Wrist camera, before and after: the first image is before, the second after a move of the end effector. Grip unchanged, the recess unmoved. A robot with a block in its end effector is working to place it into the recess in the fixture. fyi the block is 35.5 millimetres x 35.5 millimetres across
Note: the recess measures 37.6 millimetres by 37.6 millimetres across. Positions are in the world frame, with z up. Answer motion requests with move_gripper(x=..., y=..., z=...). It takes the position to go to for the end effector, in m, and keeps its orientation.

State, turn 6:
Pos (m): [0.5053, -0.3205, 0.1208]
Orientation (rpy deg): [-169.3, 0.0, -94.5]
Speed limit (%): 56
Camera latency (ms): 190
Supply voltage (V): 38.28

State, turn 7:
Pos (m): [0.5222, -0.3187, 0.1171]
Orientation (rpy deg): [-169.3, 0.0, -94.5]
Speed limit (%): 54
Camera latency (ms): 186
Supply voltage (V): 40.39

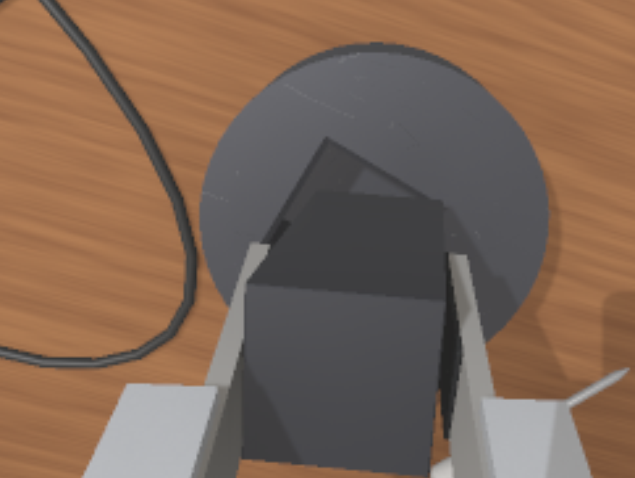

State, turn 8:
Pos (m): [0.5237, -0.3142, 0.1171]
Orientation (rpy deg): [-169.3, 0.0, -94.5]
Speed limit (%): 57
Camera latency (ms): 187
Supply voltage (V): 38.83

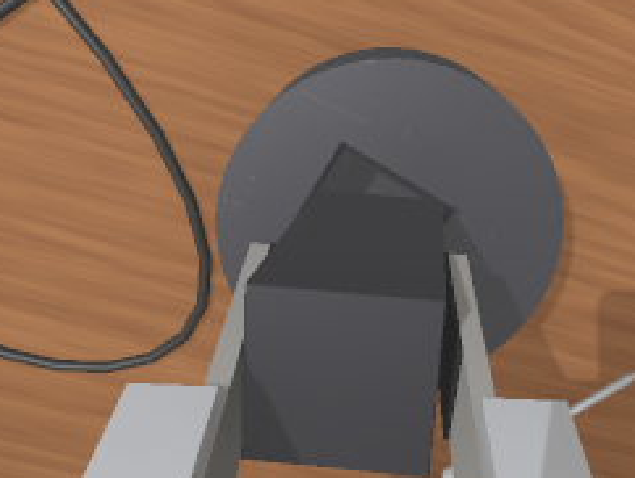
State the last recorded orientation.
[-169.3, 0.0, -94.5]
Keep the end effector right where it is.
move_gripper(x=0.5237, y=-0.3142, z=0.1171)
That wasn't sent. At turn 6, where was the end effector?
[0.5053, -0.3205, 0.1208]
